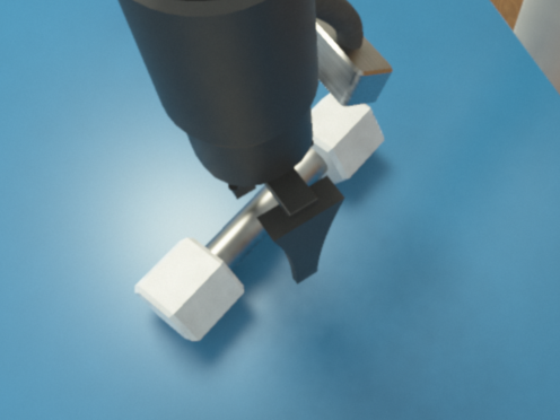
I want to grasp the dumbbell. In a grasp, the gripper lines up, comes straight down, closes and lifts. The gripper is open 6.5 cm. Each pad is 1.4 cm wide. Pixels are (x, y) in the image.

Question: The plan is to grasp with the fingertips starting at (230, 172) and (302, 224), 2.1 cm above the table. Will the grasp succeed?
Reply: Yes.
